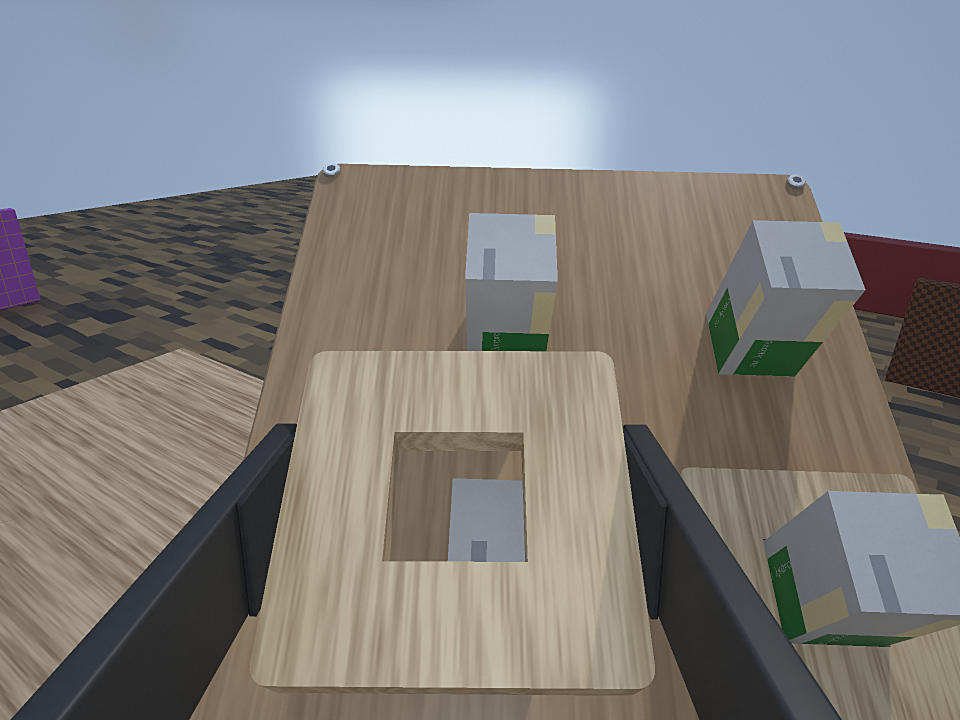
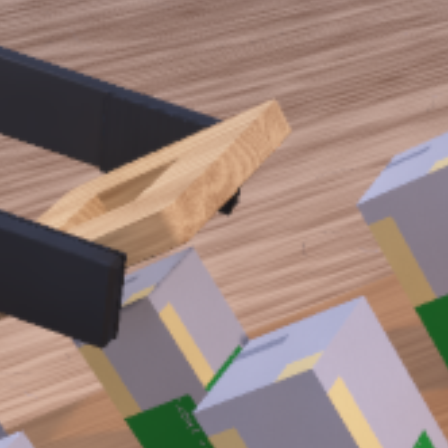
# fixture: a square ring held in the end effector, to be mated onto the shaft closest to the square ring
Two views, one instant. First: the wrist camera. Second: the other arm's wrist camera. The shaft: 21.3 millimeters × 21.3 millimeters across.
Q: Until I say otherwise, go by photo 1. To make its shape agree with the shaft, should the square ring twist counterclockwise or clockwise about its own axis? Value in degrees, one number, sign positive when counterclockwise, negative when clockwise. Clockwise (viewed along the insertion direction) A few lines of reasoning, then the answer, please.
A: Across its leading end, its midline runs from [295, 508] to [623, 510]
Matched to the shaft, that would run from [295, 504] to [624, 514]
So it's rolled about 2° counterclockwise
So: -2

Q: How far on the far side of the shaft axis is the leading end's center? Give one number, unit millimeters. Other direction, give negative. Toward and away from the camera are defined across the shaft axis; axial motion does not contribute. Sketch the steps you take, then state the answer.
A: Photo 1: leading end at [458, 509], shaft at [508, 536]
Photo 2: leading end at [133, 229], shaft at [129, 287]
Let g be the gap along the axis, d the offset away from photo 1's camera, and s the offset to the right in photo 1
s ≈ -8.8 mm
In photo 1 it looks 3.1 mm out along the axis: 0.3 g + 0.95 d + 0.12 s = 3.1
In photo 2 it looks 9.2 mm out along the axis: 0.98 g - 0.12 d - 0.15 s = 9.2
Solving: g = 8.3 mm, d = 1.8 mm
So: 1.8

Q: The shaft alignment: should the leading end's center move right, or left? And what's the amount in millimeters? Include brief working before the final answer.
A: Leading end at [458, 509], shaft at [508, 536]
Gap along the axis ≈ 8.2 mm
Pushed straight on, it lands at [459, 524]
Its miss has a component of 49.0 px left
Scale that way ≈ 5.55 px/mm
Offset = 49.0 / 5.55 = 8.8 mm
So: 8.8 mm right

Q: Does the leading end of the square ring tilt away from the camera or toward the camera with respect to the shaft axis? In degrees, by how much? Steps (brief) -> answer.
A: If it were straight, the square ring would be seen about 19° from end-on
It's seen about 21° from end-on
Its tail end leans 21 - 19 = 2° away from the camera, so its leading end points toward the camera
So: 2° toward
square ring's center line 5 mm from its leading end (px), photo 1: [457, 498]
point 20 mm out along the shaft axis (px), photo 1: [513, 496]
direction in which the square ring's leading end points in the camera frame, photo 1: [0.01, 0.57, 0.82]
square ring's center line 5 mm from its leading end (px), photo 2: [120, 207]
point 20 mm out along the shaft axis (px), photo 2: [73, 199]
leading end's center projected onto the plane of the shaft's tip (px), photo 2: [155, 264]

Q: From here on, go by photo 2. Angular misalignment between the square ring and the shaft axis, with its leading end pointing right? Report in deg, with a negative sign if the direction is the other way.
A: -2

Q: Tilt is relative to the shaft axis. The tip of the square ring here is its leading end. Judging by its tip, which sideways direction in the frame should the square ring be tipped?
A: Right
